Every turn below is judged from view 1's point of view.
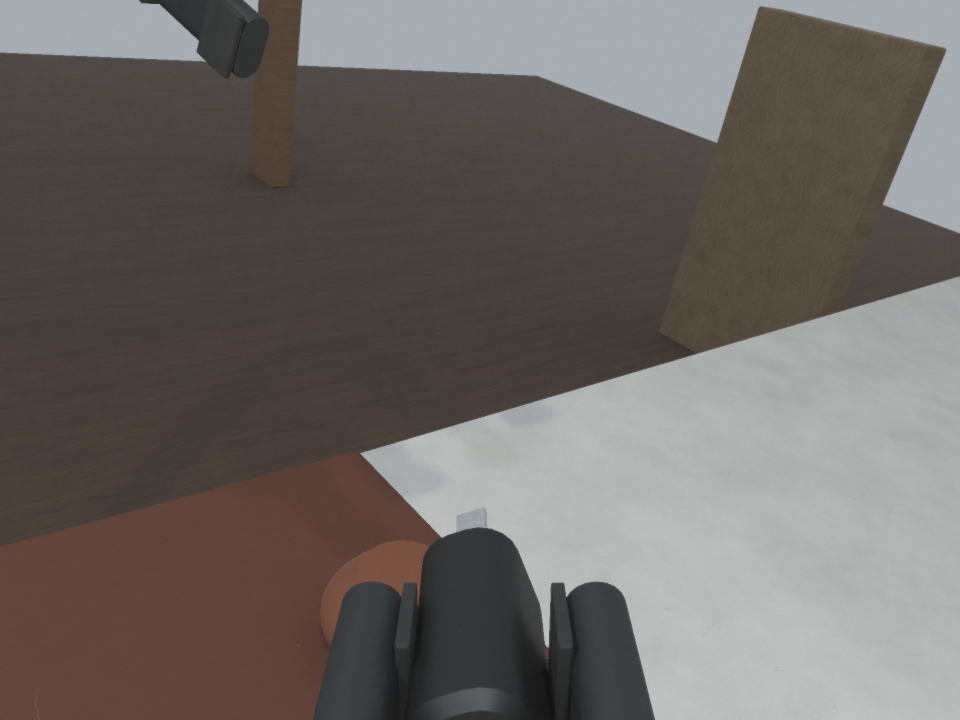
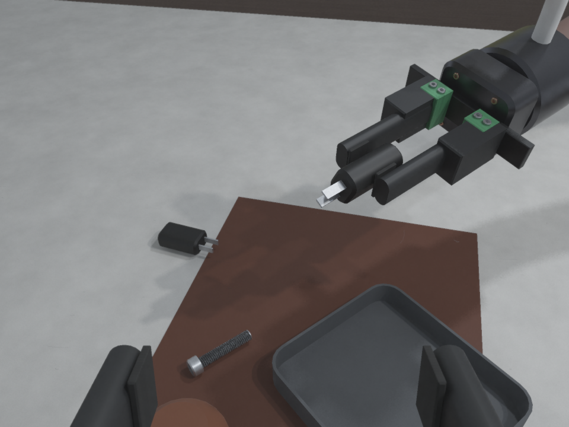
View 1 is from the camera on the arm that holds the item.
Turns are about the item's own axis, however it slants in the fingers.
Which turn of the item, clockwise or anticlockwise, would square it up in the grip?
Clockwise

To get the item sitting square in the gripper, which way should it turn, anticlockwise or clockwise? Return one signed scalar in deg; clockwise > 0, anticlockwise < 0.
+20
